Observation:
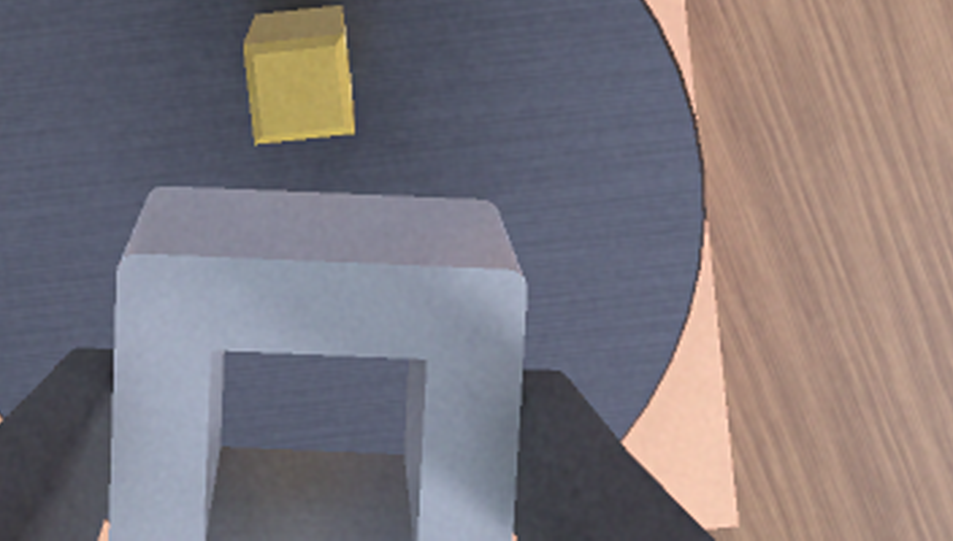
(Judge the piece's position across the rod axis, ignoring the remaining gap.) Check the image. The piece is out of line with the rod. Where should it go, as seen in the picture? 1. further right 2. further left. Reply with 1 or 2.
2
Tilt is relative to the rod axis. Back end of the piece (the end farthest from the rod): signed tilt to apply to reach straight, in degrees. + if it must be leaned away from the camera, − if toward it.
-2°
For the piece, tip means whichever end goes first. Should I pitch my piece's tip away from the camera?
Yes.
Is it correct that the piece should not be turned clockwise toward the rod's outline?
Yes
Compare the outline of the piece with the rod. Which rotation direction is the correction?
Counterclockwise
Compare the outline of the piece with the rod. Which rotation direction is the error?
Clockwise
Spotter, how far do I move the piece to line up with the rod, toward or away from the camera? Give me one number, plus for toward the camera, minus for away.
+22.6 mm
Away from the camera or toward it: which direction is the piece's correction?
Toward the camera.
